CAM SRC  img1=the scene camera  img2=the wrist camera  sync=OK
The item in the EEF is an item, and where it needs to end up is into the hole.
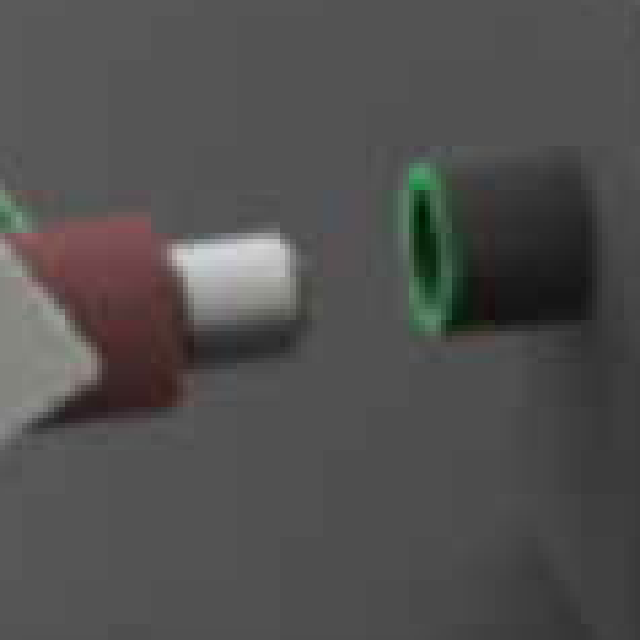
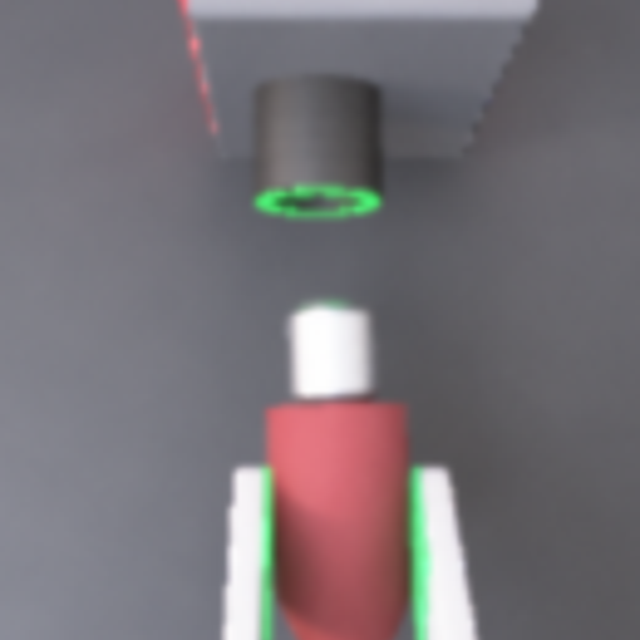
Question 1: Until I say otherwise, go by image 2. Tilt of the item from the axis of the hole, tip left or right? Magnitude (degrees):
left, 2°

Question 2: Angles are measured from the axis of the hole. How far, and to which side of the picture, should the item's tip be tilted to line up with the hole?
2° to the right

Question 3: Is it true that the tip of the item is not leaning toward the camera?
No

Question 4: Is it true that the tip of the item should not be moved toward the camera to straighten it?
Yes

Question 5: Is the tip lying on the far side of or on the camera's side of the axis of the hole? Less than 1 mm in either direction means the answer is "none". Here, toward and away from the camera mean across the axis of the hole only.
far side
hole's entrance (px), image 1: (425, 248)
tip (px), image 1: (298, 293)
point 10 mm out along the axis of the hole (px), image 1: (327, 257)
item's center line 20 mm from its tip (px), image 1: (98, 322)
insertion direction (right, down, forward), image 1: [0.97, -0.09, 0.21]
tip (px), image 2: (331, 303)
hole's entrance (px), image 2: (318, 202)
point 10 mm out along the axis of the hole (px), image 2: (318, 276)
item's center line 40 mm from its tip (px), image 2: (344, 597)
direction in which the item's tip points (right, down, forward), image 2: [-0.04, -1.00, 0.03]
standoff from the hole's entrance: 13.3 mm
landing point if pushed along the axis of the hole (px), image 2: (331, 206)
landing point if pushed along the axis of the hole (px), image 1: (430, 281)

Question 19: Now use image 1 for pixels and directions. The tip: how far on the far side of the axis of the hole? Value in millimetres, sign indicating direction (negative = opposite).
-0.6
